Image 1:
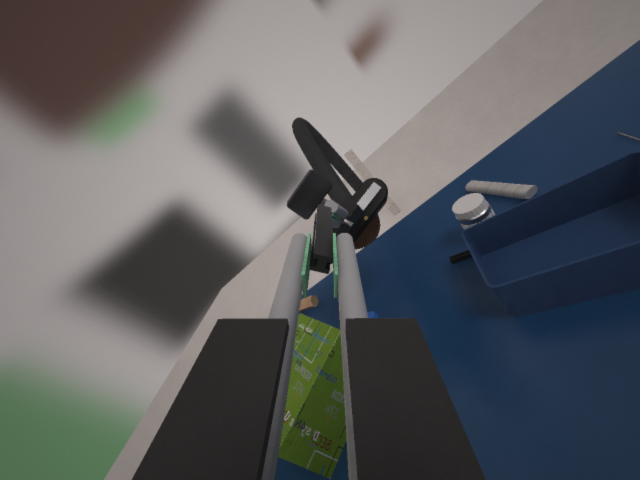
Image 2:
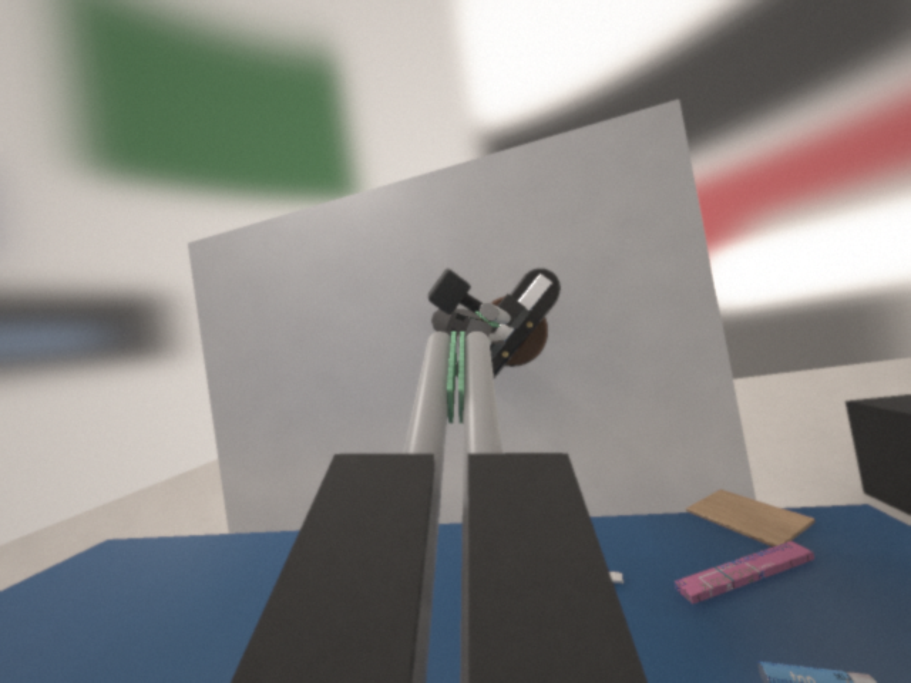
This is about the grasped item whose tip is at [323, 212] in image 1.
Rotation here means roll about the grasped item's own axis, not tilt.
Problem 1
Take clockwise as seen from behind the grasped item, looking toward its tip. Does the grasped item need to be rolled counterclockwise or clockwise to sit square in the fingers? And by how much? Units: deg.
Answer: 17° counterclockwise
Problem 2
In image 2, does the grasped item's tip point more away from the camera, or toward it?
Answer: Toward
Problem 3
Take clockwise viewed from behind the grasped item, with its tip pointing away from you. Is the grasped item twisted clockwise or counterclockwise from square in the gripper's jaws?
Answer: Clockwise
